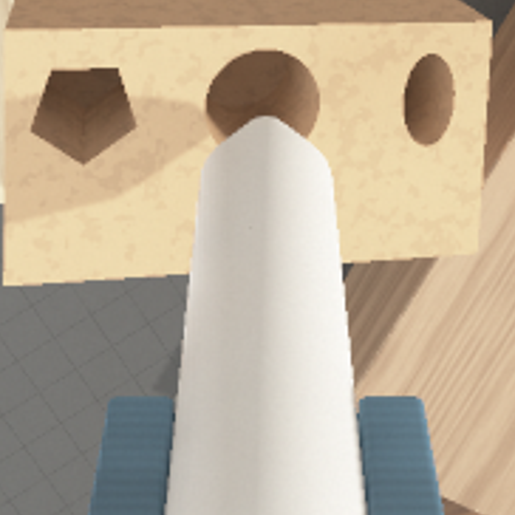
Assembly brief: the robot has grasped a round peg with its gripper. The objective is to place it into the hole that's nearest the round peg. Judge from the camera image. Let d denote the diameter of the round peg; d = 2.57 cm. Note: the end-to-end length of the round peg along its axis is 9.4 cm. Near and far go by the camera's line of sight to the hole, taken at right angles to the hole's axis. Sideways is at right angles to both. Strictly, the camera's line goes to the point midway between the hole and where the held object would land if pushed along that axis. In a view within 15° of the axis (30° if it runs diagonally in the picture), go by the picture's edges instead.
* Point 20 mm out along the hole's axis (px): (281, 143)
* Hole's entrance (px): (262, 106)
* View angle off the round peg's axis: 36.1°

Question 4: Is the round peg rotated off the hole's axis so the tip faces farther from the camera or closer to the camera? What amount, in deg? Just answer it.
Closer, 7.9°

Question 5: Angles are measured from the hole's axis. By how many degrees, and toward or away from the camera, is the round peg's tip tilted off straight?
7.9 degrees, toward the camera.
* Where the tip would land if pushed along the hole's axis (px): (256, 116)
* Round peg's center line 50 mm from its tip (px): (265, 330)

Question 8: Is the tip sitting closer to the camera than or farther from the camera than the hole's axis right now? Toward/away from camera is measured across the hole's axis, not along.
Farther

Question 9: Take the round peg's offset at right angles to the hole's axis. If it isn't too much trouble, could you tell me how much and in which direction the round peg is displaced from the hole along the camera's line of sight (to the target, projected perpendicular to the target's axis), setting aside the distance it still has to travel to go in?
1.5 mm away from the camera
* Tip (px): (265, 135)

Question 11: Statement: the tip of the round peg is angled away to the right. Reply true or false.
true

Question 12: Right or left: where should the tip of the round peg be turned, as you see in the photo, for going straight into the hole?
left
